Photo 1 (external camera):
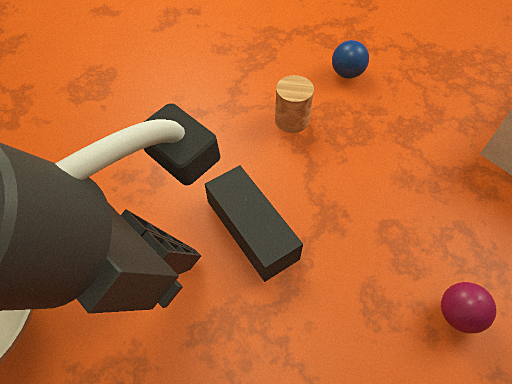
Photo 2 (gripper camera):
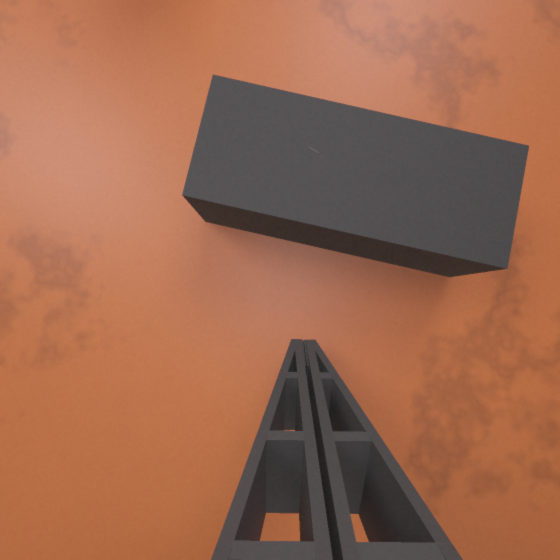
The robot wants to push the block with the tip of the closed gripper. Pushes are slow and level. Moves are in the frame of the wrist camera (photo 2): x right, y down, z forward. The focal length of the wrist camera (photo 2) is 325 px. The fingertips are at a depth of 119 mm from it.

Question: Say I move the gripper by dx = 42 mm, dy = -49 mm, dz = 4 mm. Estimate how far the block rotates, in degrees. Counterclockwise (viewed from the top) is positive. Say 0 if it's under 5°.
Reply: 23

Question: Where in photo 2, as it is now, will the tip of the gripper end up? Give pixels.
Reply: (413, 226)
